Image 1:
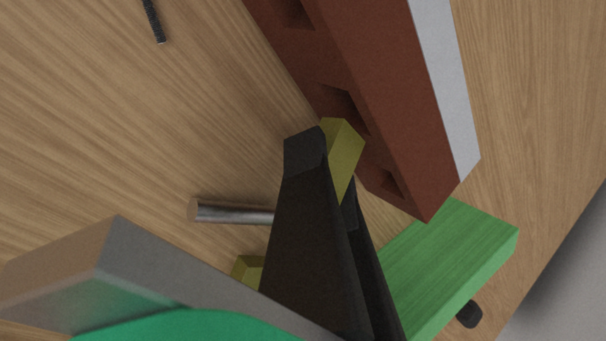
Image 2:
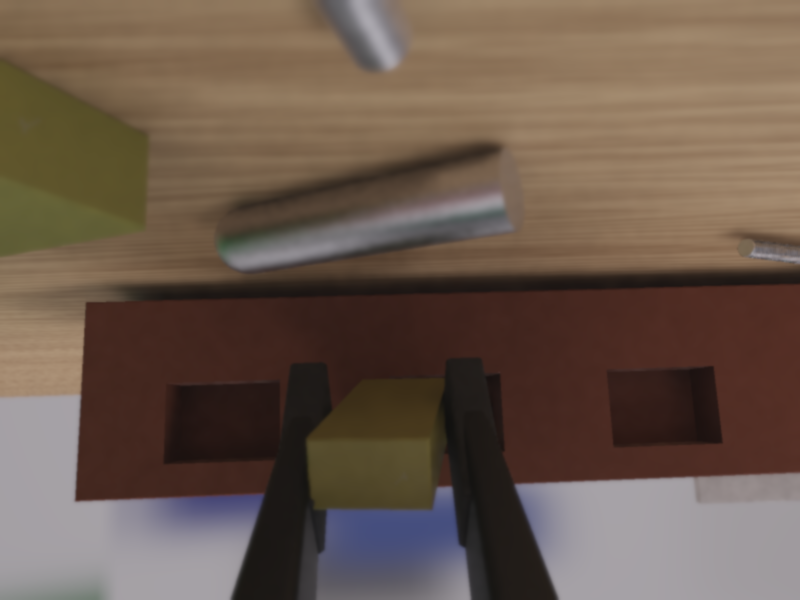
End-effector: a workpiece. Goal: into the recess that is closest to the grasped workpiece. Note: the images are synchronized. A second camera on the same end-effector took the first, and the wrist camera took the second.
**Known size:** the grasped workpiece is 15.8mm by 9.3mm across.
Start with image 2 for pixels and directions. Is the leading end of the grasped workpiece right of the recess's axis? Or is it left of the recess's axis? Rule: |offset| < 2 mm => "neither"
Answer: Left

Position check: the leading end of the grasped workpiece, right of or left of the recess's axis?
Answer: Left

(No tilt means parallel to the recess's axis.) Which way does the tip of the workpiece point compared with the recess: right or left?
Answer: Right

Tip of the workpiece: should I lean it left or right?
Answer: Left.

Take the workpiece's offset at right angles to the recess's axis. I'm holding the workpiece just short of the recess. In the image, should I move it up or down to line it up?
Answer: down

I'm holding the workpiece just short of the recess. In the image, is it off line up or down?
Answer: up

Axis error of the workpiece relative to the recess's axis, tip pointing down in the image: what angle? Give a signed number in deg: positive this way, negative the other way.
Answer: -15

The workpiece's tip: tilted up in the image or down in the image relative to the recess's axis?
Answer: Up

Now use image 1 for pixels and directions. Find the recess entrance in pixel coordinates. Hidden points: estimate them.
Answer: x=344, y=109

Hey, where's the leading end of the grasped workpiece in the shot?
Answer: x=344, y=129

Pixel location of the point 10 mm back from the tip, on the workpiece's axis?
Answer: x=333, y=154

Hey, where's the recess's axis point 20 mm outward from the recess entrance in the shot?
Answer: x=305, y=154

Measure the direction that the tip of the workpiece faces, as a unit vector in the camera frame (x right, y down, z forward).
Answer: [0.40, -0.89, 0.21]

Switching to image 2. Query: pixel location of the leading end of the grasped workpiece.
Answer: x=405, y=403

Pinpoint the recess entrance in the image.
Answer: x=446, y=413

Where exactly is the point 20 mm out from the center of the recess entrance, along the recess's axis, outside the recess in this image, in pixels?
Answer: x=460, y=413

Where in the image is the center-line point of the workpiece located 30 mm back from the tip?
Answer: x=378, y=456

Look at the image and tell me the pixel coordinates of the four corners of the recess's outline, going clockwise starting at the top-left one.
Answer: x=389, y=376, x=500, y=372, x=504, y=451, x=392, y=455

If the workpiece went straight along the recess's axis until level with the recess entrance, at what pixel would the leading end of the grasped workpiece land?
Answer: x=405, y=403

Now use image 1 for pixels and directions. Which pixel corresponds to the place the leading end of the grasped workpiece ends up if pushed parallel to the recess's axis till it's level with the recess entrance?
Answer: x=349, y=123

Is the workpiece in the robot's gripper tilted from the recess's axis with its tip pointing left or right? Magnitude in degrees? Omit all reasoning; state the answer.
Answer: Left, 17°

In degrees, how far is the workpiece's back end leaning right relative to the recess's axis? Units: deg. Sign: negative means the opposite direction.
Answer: +17
